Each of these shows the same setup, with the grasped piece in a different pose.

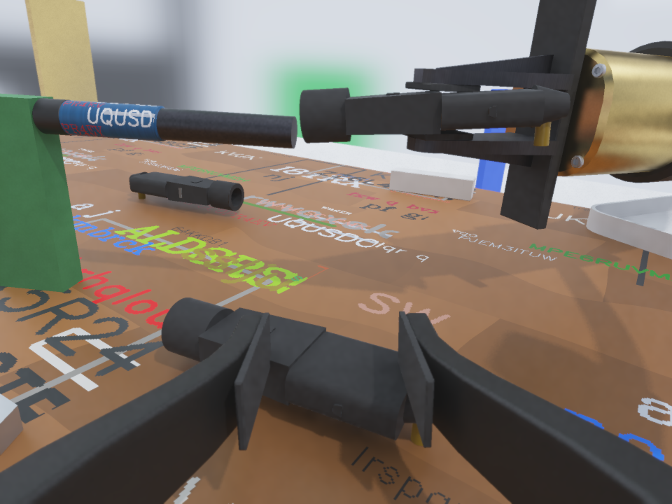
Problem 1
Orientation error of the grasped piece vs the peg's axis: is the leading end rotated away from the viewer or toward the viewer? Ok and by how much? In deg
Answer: away, 2°

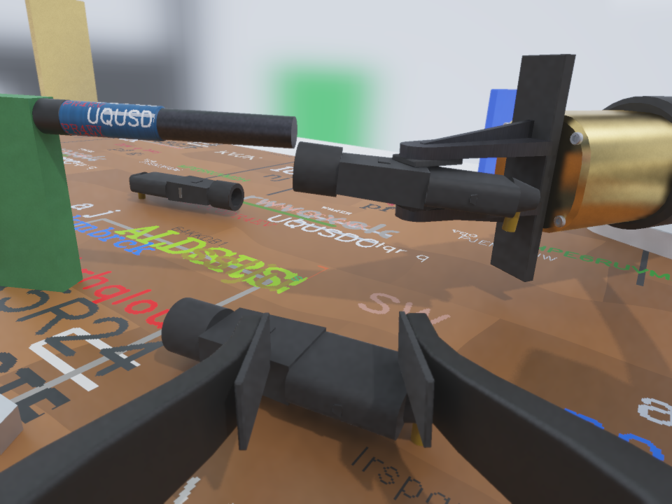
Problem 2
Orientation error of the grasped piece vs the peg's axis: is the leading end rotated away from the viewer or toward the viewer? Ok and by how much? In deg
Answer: toward, 3°

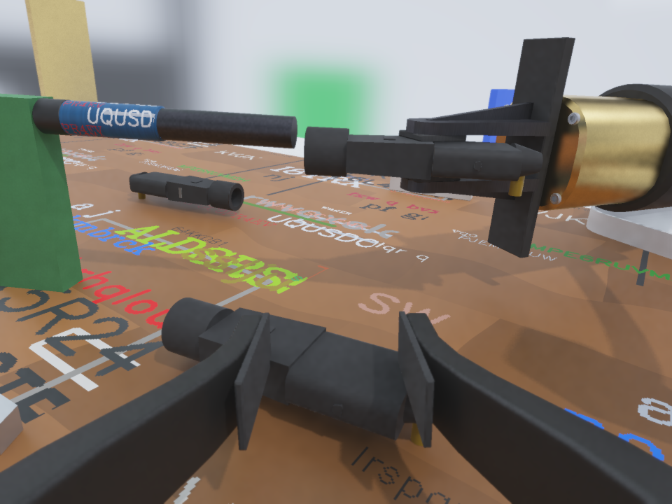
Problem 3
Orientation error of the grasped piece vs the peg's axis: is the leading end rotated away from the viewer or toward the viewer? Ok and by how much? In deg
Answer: toward, 3°

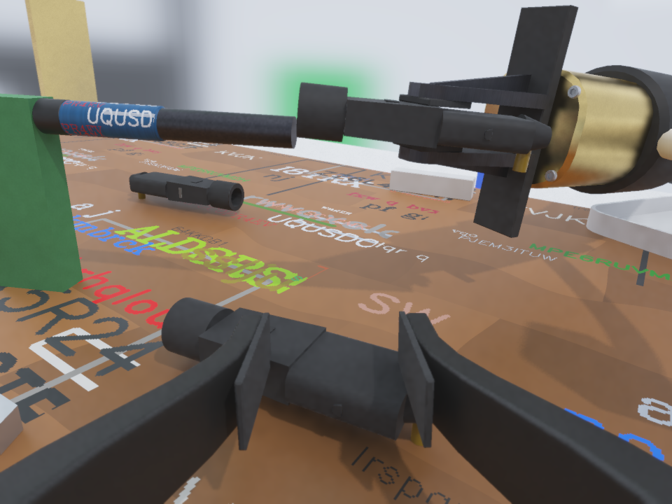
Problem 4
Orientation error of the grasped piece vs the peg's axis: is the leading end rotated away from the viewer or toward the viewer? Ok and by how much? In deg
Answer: toward, 8°

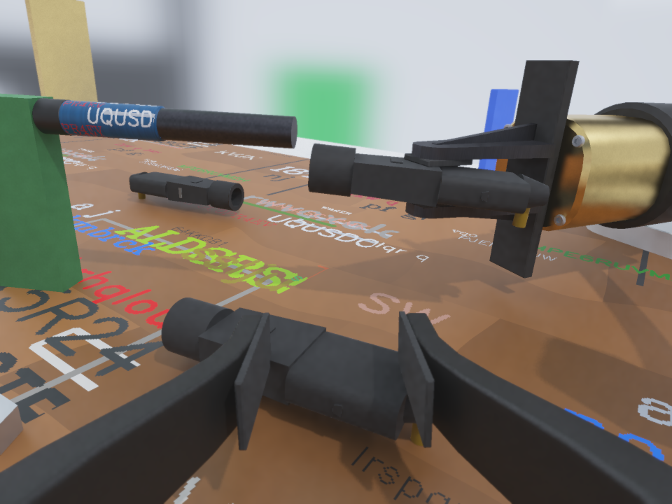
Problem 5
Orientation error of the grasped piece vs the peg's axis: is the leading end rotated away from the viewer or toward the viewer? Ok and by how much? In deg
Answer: toward, 3°

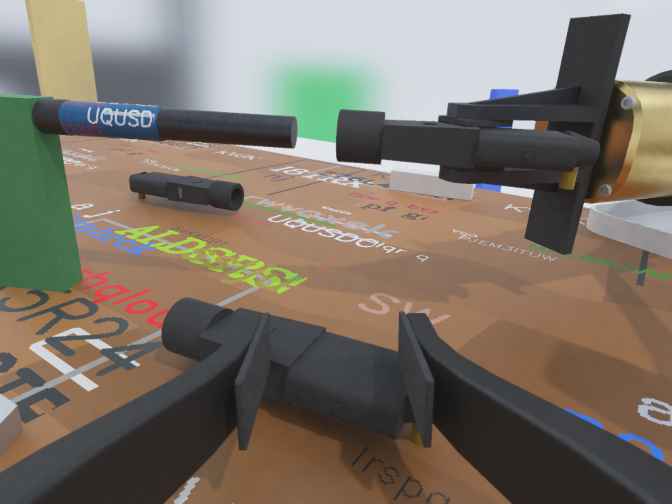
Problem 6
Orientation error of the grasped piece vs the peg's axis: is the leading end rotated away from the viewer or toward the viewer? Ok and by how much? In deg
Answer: 0°

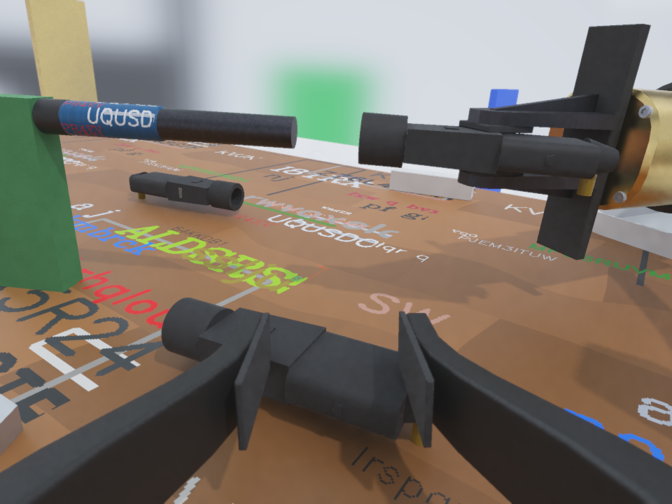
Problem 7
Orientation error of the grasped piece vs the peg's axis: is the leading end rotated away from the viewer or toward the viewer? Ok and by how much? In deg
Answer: toward, 1°
